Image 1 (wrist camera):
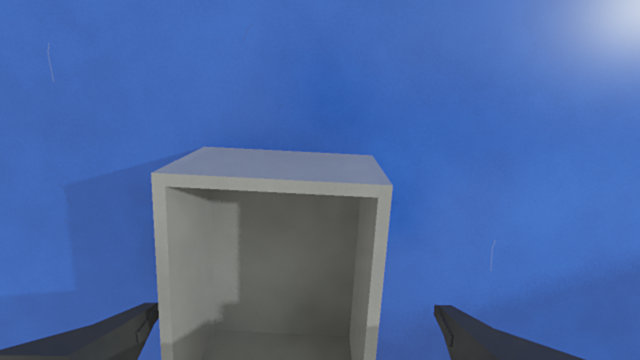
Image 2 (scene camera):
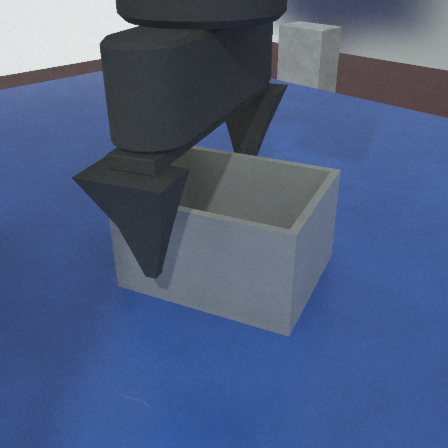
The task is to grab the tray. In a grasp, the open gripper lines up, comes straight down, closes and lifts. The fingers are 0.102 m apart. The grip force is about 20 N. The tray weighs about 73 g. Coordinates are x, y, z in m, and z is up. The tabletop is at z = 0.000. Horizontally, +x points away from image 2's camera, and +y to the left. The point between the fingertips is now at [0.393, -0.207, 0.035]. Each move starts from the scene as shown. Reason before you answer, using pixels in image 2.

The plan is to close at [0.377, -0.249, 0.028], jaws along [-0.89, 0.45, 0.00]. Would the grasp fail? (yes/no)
Open fingertips: [250, 307] and [327, 202]
Their height above the table: 0.028 m
Way in: clear.
The fingers overlap it by 0.025 m from their tips.
Width at the pads: 0.072 m
Once gripped, the pads press on it head-on.
Weight: about 73 g
Center of mass: [229, 236], 0.037 m horizontally from the middle of where it's gripped
The pads can hold that.
Answer: no

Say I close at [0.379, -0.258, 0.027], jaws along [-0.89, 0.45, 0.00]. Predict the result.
Open fingertips: [275, 305] and [344, 202]
Their height above the table: 0.027 m
Way in: clear.
The fingers overlap it by 0.025 m from their tips.
Width at the pads: 0.072 m
Once gripped, the pads press on it head-on.
Weight: about 73 g
Center of mass: [229, 236], 0.046 m horizontally from the middle of where it's gripped
The pads can hold that.
Answer: It's held firmly, and lifts cleanly.
